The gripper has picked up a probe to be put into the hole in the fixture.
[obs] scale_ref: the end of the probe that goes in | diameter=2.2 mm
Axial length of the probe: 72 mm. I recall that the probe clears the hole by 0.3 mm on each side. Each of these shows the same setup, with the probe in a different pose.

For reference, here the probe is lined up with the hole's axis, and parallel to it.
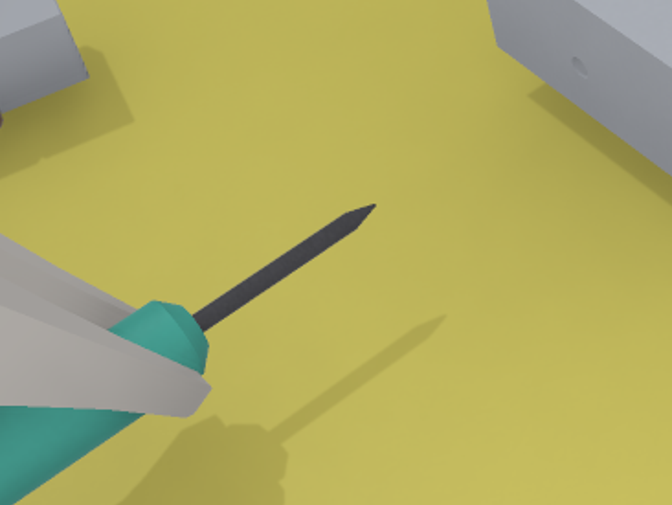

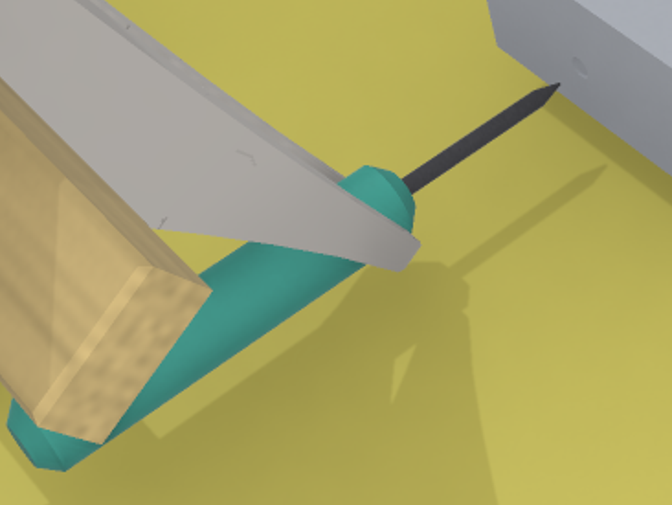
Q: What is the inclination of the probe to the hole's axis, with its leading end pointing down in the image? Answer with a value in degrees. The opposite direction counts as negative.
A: 0
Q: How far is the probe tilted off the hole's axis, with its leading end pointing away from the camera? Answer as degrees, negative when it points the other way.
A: 0
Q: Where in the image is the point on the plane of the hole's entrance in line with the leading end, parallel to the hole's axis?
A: x=568, y=77

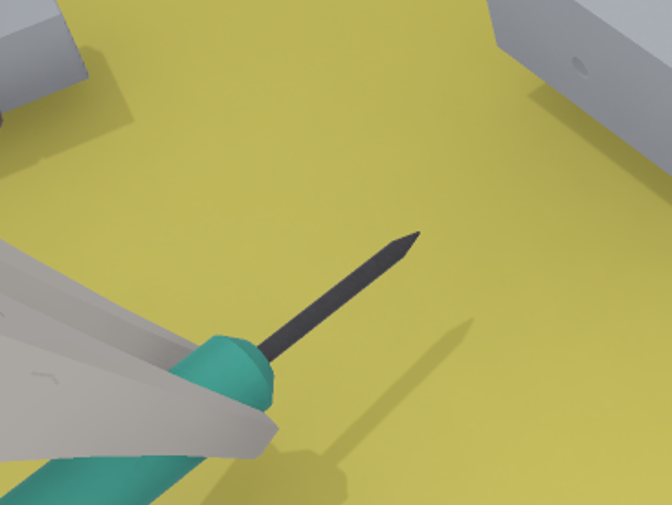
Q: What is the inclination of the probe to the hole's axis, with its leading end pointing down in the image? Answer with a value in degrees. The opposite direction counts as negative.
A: -3
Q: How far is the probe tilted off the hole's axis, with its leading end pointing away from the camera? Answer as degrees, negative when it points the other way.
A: +9
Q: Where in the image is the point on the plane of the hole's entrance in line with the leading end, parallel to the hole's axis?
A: x=605, y=104

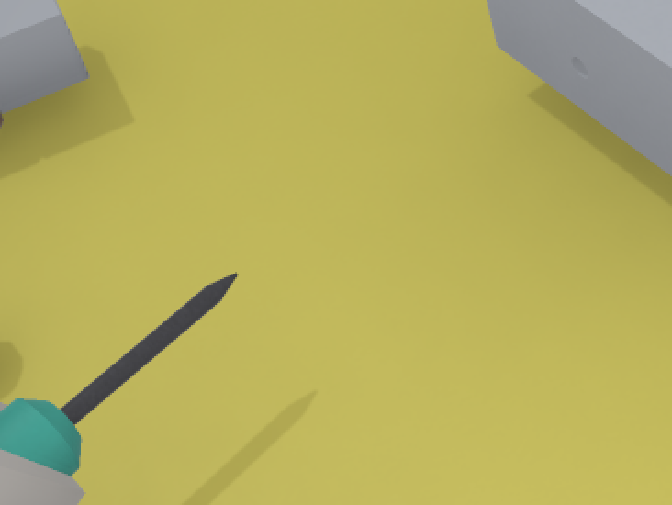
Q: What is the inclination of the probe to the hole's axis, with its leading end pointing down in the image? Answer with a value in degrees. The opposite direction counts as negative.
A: -6
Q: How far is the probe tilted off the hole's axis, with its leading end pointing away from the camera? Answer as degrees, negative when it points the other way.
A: +7
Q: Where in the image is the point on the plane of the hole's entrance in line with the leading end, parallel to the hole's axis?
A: x=566, y=54

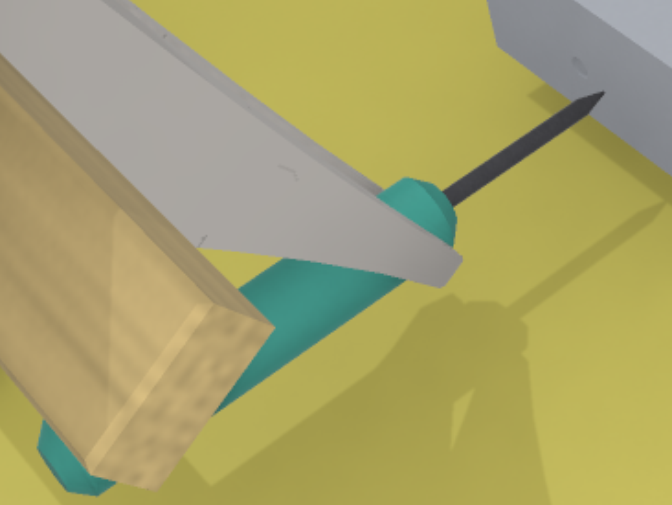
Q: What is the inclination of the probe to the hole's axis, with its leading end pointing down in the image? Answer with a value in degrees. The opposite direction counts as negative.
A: 0
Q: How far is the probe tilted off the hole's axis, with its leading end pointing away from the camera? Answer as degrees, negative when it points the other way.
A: 0
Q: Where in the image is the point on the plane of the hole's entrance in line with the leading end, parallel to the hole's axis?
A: x=609, y=88

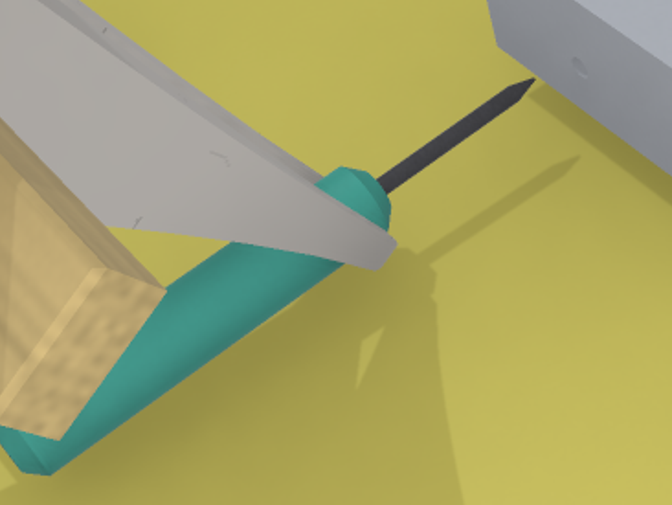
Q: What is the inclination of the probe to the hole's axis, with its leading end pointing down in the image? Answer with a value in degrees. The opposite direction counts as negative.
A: -2
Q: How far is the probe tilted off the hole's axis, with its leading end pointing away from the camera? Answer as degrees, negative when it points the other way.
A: -2
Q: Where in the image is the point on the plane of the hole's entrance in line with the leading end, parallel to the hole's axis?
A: x=551, y=67

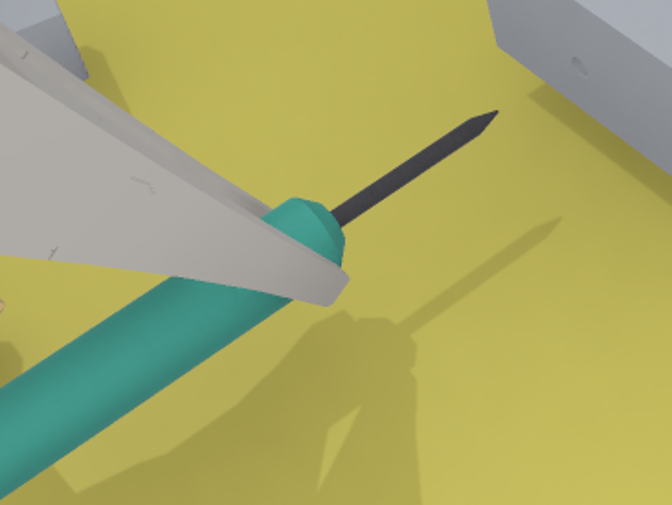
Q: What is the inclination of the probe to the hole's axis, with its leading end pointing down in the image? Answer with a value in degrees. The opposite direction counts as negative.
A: 0
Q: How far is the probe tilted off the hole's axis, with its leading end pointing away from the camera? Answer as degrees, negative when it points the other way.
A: 0
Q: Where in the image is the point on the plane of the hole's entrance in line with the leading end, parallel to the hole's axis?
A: x=570, y=62

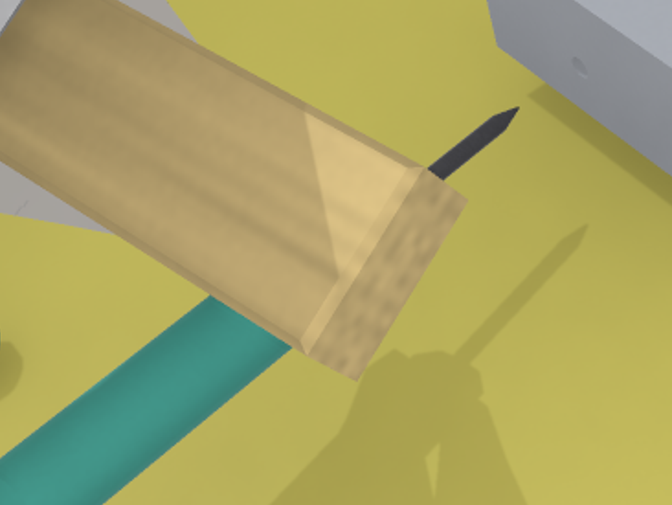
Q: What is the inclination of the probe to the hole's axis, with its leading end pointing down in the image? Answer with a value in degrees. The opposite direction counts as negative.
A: -4
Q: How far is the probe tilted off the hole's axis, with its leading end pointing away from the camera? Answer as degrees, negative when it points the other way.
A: +11
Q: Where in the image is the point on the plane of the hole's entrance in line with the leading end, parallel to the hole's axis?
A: x=583, y=64
